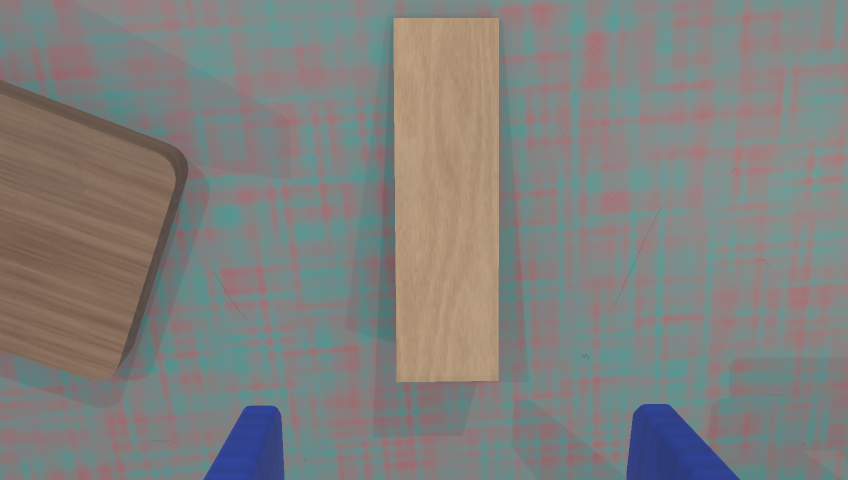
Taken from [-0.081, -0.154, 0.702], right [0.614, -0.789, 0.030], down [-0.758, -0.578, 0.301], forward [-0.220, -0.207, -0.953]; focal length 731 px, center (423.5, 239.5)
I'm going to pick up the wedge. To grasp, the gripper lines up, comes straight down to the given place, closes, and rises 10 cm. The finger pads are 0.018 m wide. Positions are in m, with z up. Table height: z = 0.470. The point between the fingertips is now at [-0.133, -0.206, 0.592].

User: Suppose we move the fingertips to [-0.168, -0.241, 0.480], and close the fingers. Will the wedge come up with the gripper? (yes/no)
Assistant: no

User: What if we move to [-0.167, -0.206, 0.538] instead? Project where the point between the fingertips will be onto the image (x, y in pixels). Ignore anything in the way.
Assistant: [358, 417]

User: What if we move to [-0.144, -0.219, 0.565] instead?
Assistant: [465, 444]

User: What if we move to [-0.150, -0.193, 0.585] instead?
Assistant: [343, 451]

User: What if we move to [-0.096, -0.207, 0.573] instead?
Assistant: [580, 255]

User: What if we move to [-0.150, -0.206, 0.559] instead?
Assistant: [399, 413]

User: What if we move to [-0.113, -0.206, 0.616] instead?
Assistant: [562, 440]
